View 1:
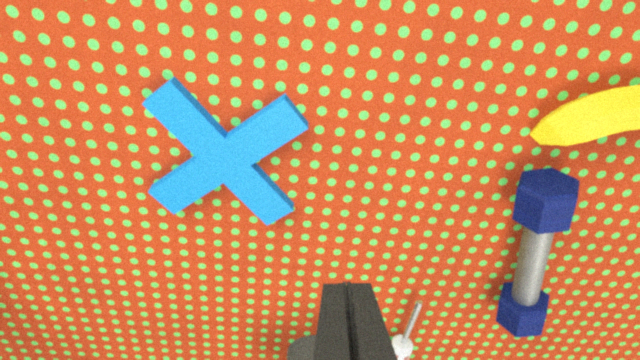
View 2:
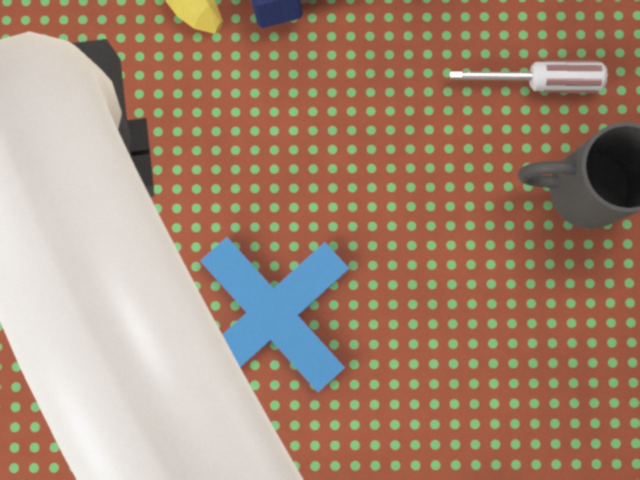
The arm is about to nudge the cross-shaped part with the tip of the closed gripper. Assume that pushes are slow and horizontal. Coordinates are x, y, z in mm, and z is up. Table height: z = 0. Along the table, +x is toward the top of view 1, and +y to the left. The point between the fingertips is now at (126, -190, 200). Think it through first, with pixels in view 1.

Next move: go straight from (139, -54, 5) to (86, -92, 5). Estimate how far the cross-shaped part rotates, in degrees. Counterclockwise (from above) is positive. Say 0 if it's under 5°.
Center of mass: (225, 158)
Path: (132, 62) to (199, 130)
The line of the push goes through the center of mass.
That leaves almost no lever to turn it.
Answer: 0
